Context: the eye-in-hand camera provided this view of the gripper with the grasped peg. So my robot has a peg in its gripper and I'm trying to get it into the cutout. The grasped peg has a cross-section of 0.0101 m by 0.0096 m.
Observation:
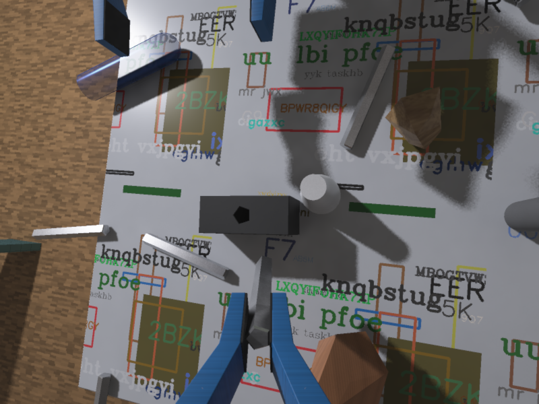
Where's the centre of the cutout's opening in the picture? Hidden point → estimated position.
[242, 215]
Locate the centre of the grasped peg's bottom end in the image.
[265, 262]
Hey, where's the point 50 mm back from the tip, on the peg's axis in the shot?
[261, 301]
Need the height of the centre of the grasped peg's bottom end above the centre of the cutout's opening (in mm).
13.4 mm
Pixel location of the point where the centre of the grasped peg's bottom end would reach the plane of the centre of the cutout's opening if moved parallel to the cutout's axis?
[270, 261]
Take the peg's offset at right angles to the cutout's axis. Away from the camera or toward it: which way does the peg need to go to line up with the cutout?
away
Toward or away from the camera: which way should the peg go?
Away from the camera
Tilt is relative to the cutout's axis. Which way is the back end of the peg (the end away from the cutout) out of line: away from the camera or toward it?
Toward it
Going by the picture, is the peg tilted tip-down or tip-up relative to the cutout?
tip-up
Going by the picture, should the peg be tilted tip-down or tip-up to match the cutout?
tip-down
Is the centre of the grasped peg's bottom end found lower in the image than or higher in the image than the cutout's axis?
Lower
